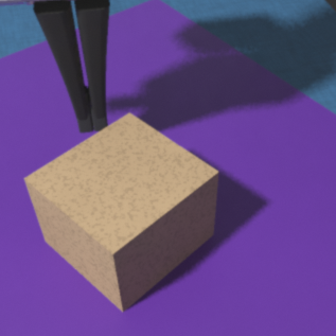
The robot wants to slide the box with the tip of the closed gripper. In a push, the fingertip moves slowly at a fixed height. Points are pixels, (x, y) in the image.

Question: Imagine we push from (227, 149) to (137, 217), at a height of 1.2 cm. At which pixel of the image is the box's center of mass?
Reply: (126, 208)

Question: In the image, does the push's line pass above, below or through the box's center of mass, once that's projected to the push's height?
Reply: Through it

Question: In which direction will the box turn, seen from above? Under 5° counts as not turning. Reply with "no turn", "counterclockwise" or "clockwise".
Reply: no turn
